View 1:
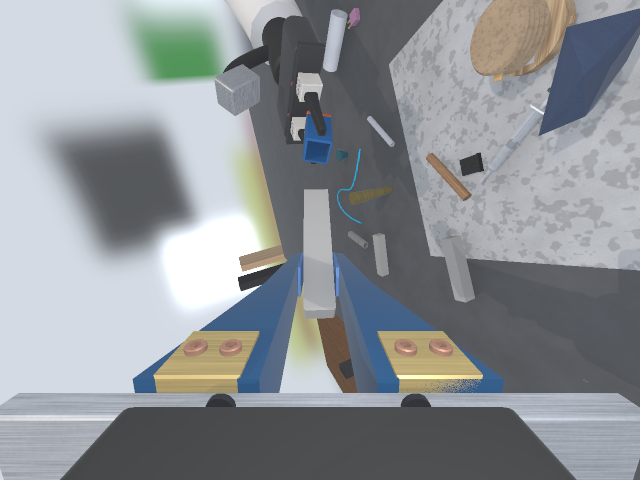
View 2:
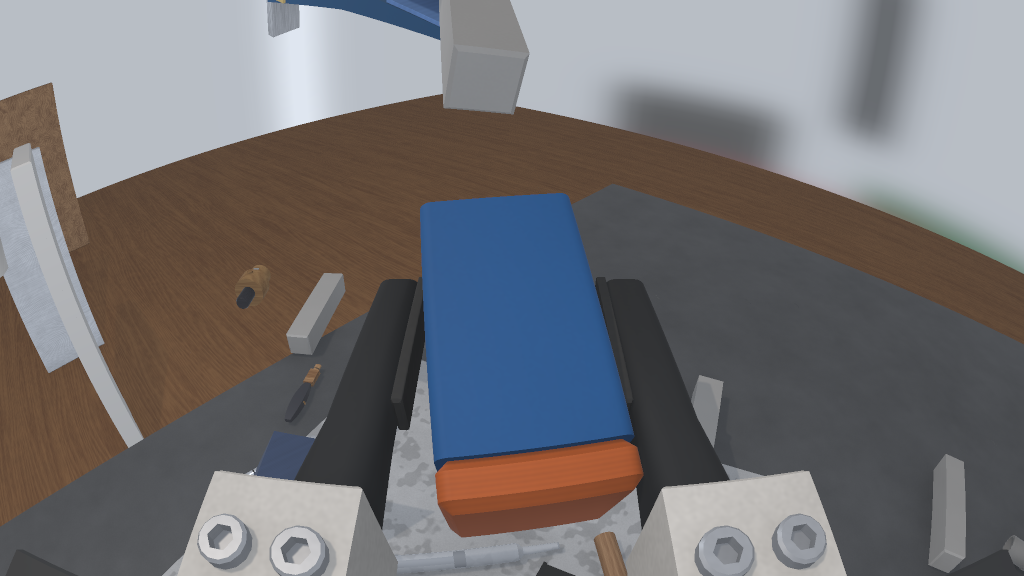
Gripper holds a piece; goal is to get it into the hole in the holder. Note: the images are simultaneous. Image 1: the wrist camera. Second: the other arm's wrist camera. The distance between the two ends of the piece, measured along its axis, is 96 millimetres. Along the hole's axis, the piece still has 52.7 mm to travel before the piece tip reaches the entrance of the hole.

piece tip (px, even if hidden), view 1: (315, 196)
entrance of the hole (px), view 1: (317, 152)
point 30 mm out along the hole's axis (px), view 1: (317, 174)
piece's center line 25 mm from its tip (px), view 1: (316, 221)
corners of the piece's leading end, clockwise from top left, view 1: (305, 189), (326, 189), (325, 203), (306, 203)
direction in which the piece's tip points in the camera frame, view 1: [-0.03, -0.84, 0.54]
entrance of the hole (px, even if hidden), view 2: (494, 244)
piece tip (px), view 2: (485, 83)
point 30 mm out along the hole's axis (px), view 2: (478, 139)
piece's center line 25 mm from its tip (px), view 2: (477, 41)
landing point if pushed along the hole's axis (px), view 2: (516, 241)
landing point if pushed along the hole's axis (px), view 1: (316, 155)
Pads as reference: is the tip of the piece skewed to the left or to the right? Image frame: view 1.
left
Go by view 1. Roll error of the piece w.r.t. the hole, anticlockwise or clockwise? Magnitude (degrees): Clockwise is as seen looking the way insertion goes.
10° anticlockwise
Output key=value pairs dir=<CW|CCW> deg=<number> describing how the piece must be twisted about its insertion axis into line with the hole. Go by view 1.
dir=CW deg=10
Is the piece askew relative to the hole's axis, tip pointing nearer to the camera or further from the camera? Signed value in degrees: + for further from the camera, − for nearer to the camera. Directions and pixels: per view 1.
-1
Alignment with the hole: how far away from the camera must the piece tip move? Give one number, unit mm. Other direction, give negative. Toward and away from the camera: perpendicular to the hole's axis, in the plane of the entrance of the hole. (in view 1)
-4
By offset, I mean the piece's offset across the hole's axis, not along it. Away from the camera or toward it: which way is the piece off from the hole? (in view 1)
away
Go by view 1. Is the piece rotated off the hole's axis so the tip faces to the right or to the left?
left
